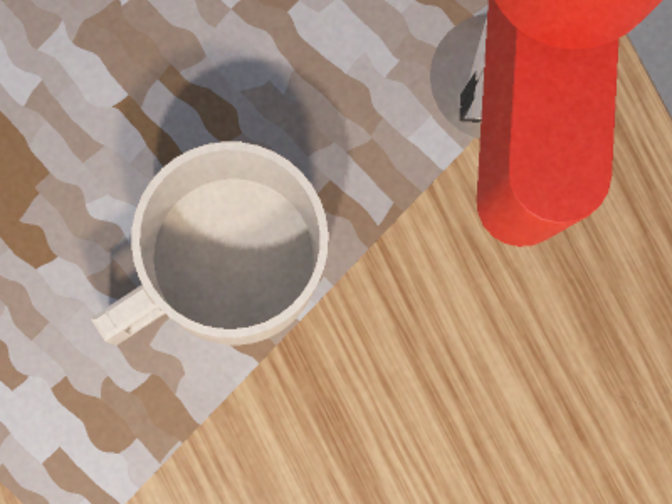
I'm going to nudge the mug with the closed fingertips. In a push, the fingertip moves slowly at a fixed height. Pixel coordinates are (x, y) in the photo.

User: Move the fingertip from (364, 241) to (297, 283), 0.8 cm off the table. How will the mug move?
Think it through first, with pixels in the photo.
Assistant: In the photo, it goes mostly left.
The center of mass is at (222, 258). Projected to the push's height, it's at (223, 263).
The push's line passes below the center of mass.
Pushing left, below the center of mass, turns it clockwise.
Answer: It slides, and turns clockwise by about 10° (seen from above).
